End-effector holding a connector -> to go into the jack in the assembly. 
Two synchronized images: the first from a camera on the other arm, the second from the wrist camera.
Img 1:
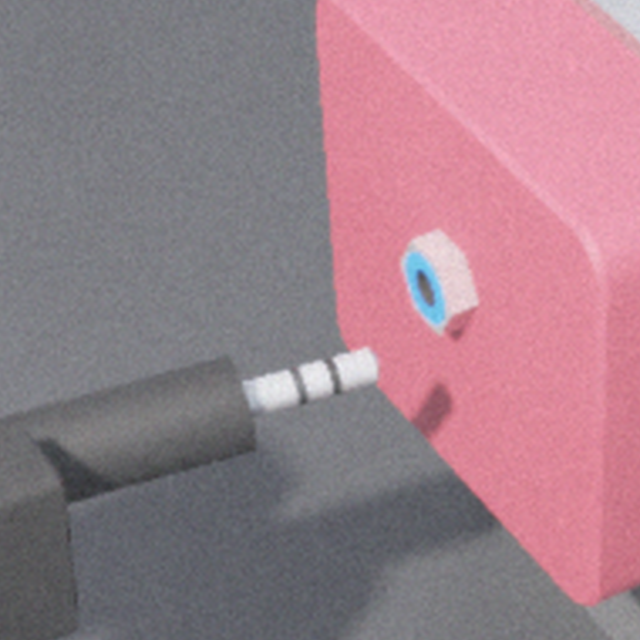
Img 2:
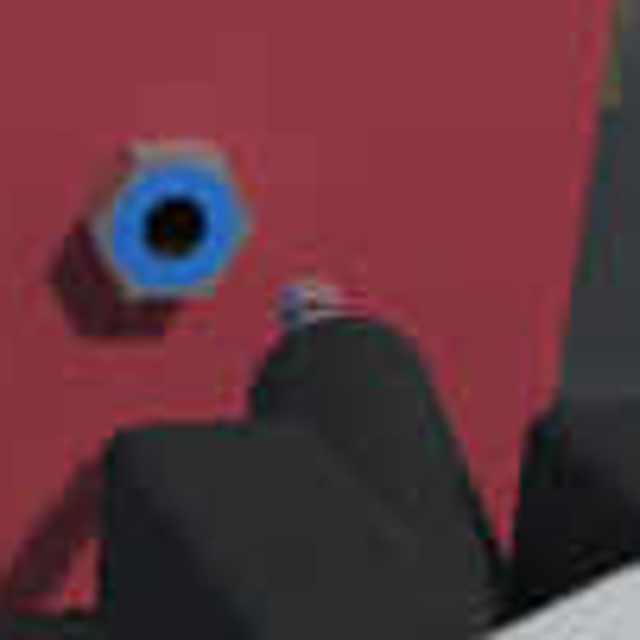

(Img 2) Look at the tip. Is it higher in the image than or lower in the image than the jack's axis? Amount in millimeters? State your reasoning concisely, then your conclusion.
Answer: Tip at (306, 304), jack at (174, 228)
Gap along the axis ≈ 8.9 mm
Pushed straight in, it lands at (264, 254)
Its miss has a component of 29.0 px toward the bottom of the picture
Scale that way ≈ 16.48 px/mm
Offset = 29.0 / 16.48 = 1.8 mm
Answer: Lower, 1.8 mm
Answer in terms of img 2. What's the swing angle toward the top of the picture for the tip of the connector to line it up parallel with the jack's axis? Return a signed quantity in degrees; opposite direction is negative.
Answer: -1
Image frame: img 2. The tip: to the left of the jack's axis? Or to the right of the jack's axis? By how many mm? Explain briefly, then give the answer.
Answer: Tip at (306, 304), jack at (174, 228)
Gap along the axis ≈ 8.9 mm
Pushed straight in, it lands at (264, 254)
Its miss has a component of 92.4 px to the right
Scale that way ≈ 16.59 px/mm
Offset = 92.4 / 16.59 = 5.6 mm
Answer: Right, 5.6 mm
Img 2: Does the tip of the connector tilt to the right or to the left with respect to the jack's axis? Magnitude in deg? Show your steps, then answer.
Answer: Tip at (306, 304)
20 mm back along its center line: (353, 447)
If it were straight, that would be at (421, 440)
The difference has a component of 64.7 px to the left
At about 19.48 px/mm, that's 64.7 / 19.48 = 3.3 mm
Its rear end leans asin(3.3 / 20) = 9° that way, so its tip points to the right
Answer: Right, 9°
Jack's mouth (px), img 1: (425, 288)
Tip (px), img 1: (376, 364)
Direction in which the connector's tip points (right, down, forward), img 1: [0.92, -0.31, 0.25]
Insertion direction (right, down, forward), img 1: [0.84, -0.41, 0.36]
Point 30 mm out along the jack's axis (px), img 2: (322, 419)
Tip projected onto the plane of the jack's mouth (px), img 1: (455, 333)
